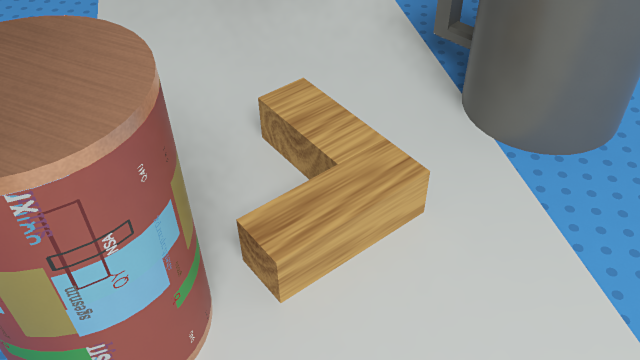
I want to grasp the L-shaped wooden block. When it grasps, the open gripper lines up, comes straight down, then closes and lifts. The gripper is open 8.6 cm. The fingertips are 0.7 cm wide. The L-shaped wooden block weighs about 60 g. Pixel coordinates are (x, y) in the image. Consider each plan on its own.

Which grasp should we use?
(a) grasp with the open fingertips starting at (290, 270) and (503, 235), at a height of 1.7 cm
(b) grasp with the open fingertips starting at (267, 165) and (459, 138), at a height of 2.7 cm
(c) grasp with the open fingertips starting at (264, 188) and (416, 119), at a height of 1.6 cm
(c)
